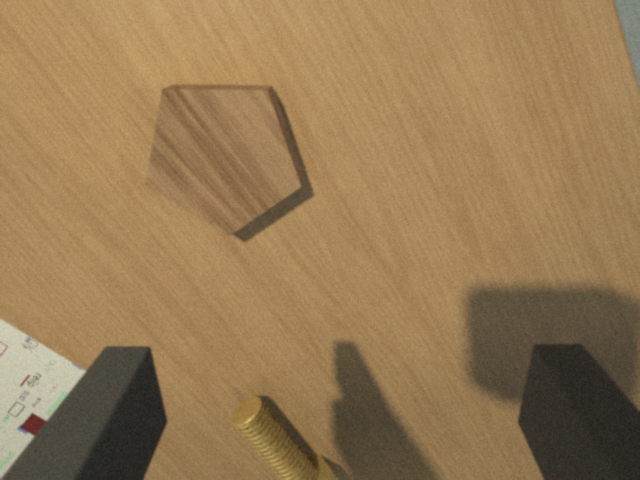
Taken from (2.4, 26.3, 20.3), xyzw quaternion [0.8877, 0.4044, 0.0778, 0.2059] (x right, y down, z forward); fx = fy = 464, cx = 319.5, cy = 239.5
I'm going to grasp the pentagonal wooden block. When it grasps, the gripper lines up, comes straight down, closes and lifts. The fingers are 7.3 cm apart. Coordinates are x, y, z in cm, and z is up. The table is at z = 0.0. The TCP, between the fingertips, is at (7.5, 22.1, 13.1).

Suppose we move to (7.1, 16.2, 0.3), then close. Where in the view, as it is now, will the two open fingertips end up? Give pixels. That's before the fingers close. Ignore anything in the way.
(166, 255) and (315, 253)

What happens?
The fingers miss it, and close on air.

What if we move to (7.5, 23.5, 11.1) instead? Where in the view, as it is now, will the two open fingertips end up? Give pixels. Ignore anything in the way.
(230, 293) and (548, 290)

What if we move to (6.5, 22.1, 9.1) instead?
(182, 260) and (449, 256)

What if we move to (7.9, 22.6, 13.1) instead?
(196, 386) and (563, 386)

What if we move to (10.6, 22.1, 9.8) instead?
(282, 368) and (539, 367)
